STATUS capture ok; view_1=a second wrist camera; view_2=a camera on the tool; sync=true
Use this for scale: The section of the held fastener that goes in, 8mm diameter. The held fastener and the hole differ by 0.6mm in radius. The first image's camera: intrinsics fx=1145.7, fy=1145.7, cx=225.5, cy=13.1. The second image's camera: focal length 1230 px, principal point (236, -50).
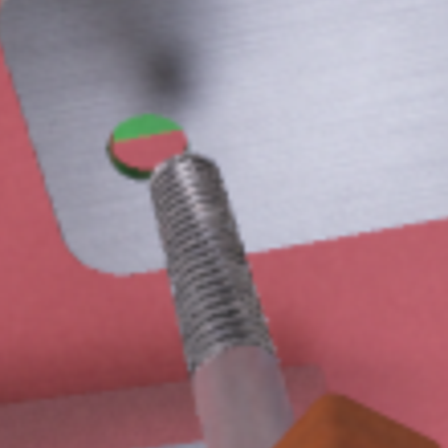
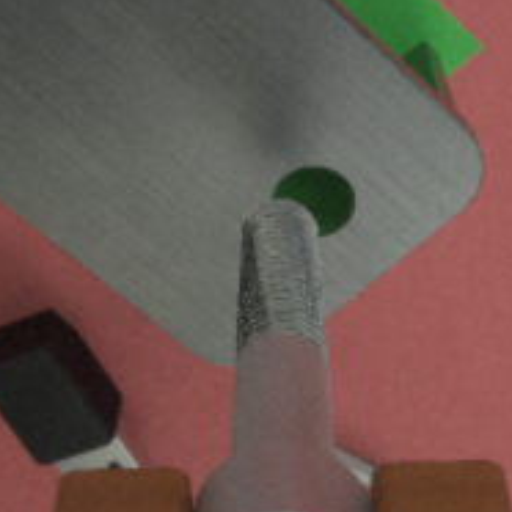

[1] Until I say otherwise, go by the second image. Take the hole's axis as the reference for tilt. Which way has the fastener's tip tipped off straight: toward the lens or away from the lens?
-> Away from the lens, by 9°.
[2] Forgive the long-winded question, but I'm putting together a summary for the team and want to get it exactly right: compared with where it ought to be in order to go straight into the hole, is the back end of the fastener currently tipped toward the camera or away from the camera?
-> Toward
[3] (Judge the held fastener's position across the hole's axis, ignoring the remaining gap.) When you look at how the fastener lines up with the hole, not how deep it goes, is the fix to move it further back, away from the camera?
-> Yes
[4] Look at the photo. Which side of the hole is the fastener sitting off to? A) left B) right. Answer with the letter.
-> A
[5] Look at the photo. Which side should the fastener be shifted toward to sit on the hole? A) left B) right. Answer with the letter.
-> B
